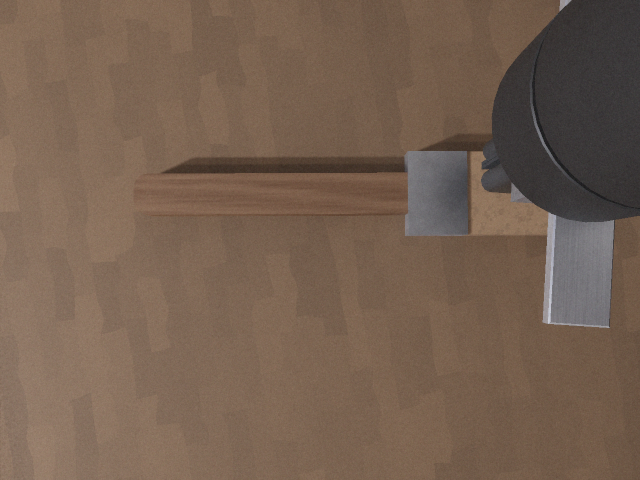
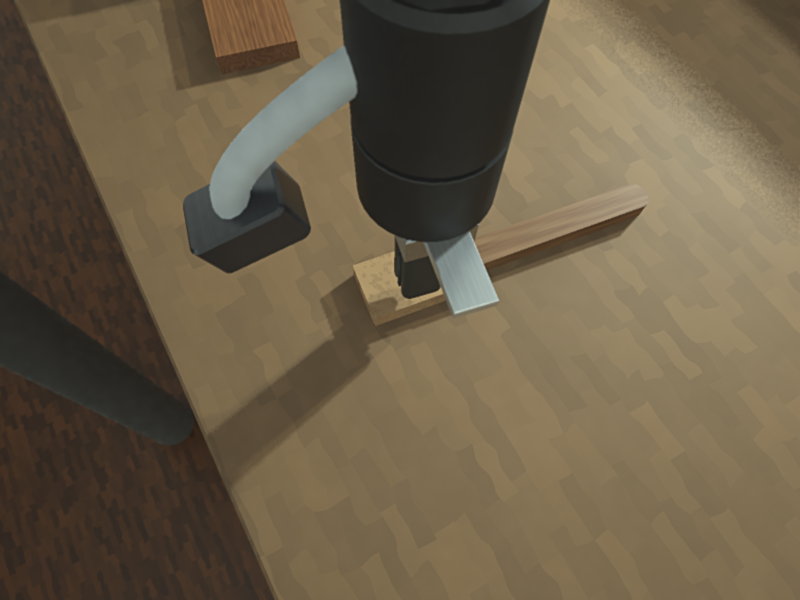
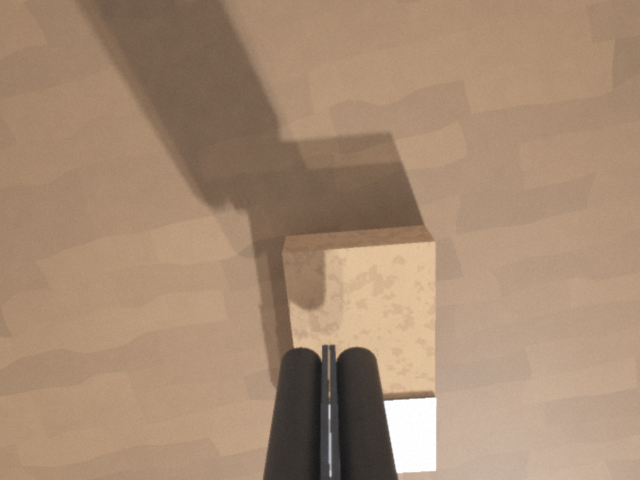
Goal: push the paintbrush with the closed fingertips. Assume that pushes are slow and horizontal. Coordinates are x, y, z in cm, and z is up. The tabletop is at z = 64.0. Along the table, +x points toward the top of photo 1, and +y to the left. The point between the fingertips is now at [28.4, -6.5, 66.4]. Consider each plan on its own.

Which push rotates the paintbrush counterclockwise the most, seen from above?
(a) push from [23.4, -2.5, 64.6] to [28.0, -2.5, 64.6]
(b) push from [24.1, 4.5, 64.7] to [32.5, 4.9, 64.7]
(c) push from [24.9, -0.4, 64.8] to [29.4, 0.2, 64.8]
(a)

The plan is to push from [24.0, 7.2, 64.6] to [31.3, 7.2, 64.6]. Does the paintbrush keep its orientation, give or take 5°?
No.

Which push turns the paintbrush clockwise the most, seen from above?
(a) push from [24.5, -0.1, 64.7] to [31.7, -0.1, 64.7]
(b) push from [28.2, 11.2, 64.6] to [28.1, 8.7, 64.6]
(a)

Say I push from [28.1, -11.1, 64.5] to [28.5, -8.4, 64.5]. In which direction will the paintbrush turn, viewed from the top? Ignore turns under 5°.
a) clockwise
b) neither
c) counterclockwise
b

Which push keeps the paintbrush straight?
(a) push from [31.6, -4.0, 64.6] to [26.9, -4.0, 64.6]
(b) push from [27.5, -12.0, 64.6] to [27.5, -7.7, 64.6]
(b)
